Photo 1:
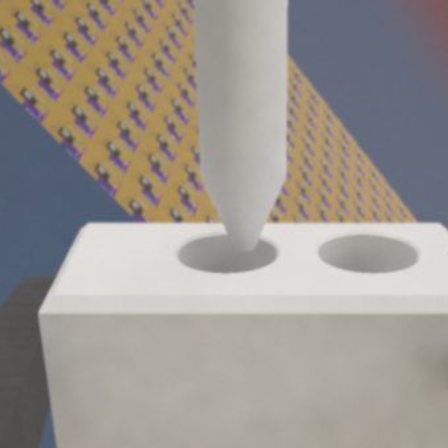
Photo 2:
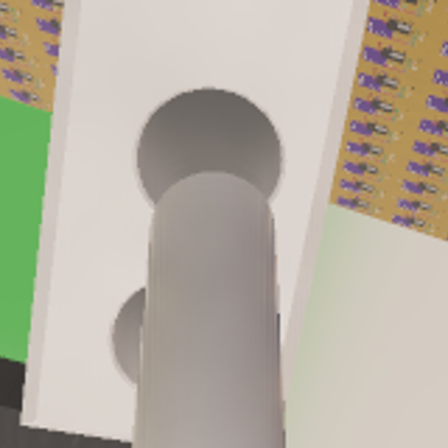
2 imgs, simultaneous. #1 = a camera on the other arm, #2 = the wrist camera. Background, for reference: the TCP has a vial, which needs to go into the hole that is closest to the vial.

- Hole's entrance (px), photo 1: [227, 251]
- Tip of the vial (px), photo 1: [244, 247]
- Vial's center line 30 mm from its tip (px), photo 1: [241, 62]
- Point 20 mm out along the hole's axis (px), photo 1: [224, 132]
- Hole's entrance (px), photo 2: [209, 161]
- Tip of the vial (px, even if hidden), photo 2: [213, 187]
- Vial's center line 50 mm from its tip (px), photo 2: [209, 400]
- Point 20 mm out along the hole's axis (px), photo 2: [201, 235]
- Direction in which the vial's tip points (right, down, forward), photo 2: [0.03, -0.61, 0.79]
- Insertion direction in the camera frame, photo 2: [0.06, -0.61, 0.79]
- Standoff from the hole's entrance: 0.2 mm
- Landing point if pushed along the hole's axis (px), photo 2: [213, 186]
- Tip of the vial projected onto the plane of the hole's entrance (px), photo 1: [244, 248]
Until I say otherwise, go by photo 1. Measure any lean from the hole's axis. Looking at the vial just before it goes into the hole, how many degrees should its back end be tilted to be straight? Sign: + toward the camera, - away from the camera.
+1.8°
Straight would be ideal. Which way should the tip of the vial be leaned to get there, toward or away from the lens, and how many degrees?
Away from the lens, 1.8°
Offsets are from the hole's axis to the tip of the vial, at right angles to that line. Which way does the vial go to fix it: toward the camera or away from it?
Toward the camera, 0.9 mm.
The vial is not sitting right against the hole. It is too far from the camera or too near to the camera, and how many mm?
Too far from the camera, by 0.9 mm.
